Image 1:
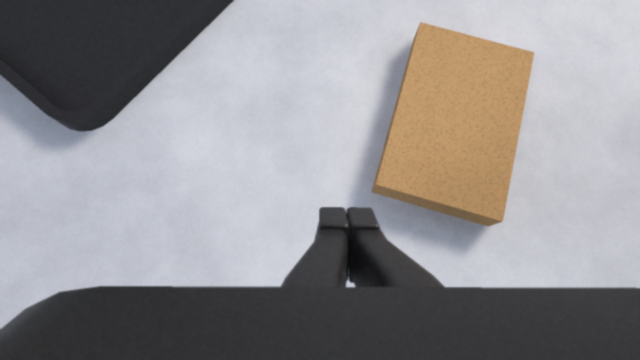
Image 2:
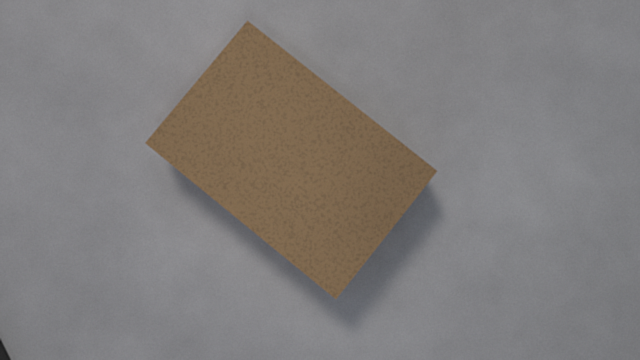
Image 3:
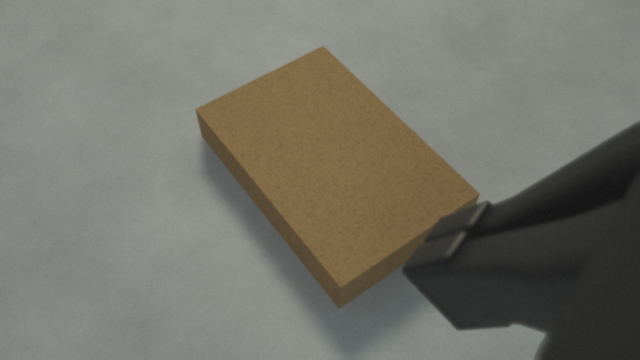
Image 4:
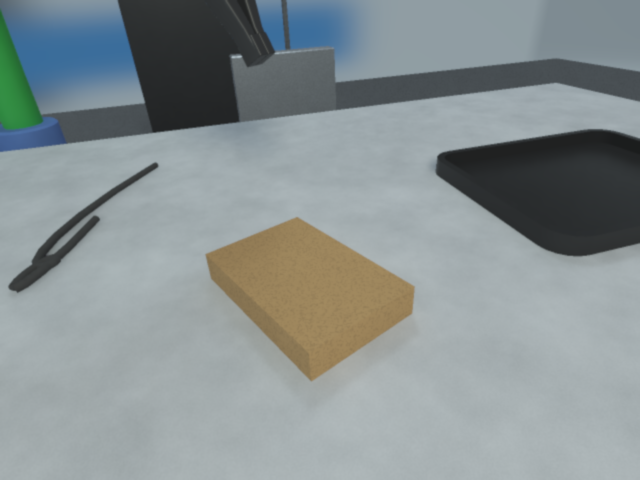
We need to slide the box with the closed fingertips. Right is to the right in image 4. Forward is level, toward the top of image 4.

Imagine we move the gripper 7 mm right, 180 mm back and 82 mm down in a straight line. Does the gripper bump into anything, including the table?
No
